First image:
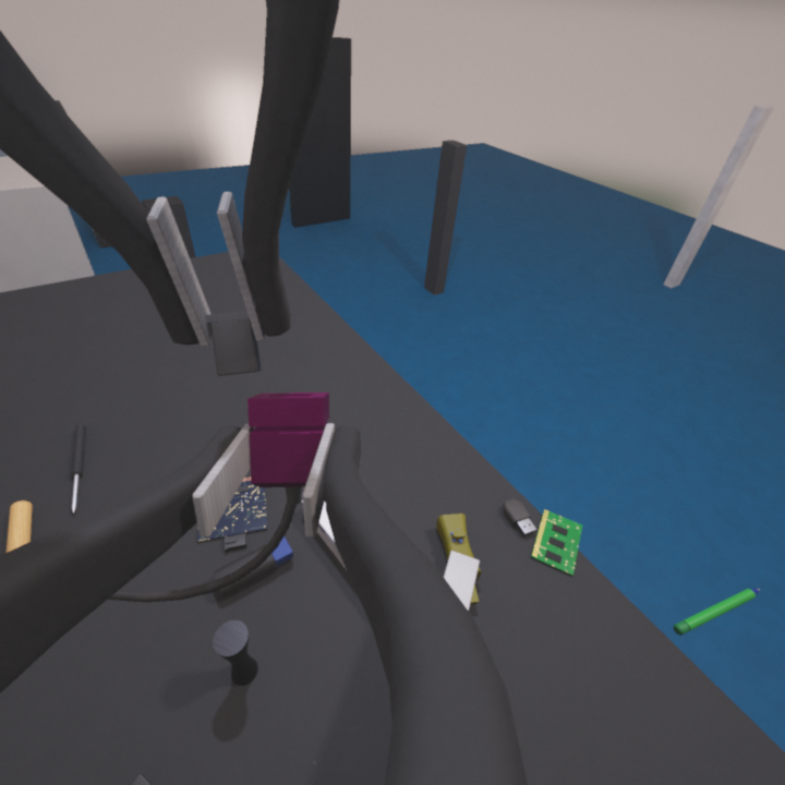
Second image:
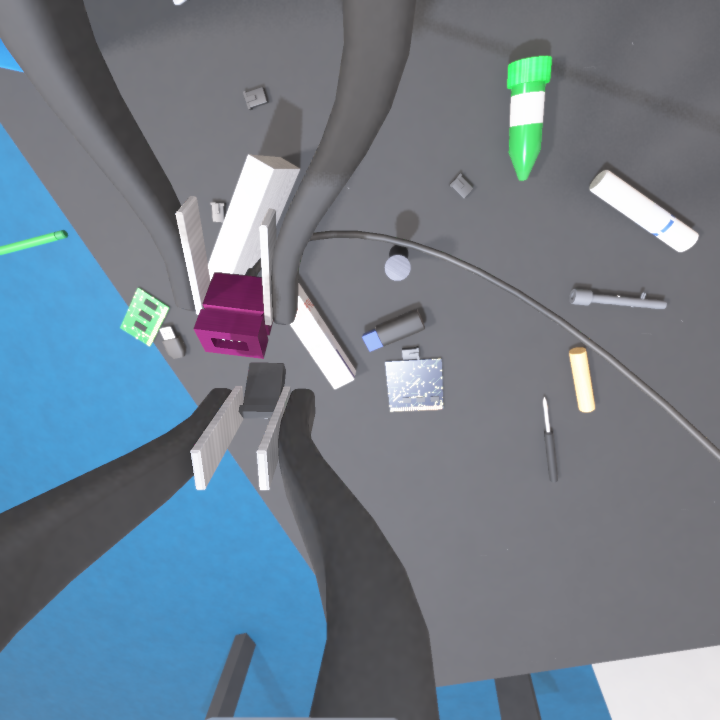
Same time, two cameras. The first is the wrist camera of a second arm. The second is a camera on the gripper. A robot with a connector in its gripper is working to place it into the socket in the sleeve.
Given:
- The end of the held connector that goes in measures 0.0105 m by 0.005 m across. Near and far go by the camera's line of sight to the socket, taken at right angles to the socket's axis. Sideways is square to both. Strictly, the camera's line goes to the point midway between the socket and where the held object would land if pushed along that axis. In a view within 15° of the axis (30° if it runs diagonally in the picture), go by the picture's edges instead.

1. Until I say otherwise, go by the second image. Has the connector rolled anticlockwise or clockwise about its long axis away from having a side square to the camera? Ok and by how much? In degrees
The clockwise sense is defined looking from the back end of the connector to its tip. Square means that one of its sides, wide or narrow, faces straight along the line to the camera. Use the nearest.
14° anticlockwise

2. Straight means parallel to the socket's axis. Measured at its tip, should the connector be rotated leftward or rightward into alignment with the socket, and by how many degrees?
Rightward, 5°

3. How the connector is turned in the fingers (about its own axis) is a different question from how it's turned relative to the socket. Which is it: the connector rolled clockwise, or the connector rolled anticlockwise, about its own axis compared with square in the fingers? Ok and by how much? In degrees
0°

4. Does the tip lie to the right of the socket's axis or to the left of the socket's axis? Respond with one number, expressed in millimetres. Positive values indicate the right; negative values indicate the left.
+12.6

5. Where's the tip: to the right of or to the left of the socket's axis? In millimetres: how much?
12.6 mm right
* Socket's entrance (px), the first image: [290, 395]
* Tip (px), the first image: [239, 373]
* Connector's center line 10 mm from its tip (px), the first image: [234, 336]
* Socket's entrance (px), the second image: [230, 344]
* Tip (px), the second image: [268, 366]
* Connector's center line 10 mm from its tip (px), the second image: [264, 396]
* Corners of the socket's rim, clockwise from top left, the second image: [210, 337], [246, 342], [249, 351], [214, 347]
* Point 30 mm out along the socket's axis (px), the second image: [202, 436]
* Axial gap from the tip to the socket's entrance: 6.0 mm
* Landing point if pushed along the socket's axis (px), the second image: [272, 349]
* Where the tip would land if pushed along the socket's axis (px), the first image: [240, 396]

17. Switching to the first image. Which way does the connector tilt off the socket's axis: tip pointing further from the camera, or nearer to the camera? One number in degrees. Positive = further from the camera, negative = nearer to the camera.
-2
